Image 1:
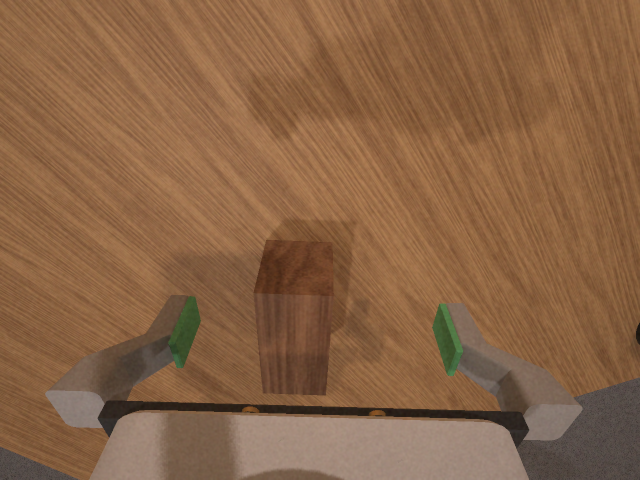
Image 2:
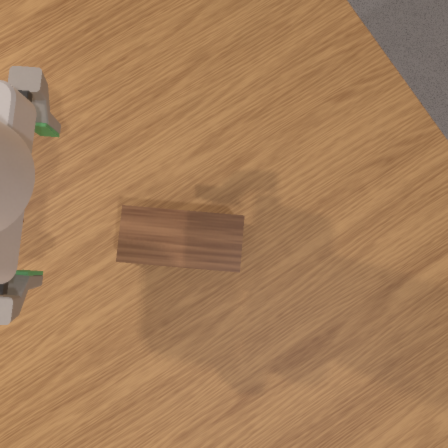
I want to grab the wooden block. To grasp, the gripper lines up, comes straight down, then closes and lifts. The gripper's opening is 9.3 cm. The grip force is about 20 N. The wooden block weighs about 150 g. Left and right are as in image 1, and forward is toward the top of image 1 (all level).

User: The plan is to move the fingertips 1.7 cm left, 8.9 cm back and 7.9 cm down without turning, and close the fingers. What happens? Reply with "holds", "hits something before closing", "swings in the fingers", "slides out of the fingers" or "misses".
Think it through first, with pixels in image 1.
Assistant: Open fingertips: [231, 315] and [361, 319]
Their height above the table: 2.7 cm
Way in: clear.
The fingers overlap it by 2.7 cm from their tips.
Width at the pads: 4.6 cm
Once gripped, the pads press on it head-on.
Weight: about 150 g
Center of mass: [296, 319], 0.3 cm horizontally from the middle of where it's gripped
The pads can hold that.
Answer: holds
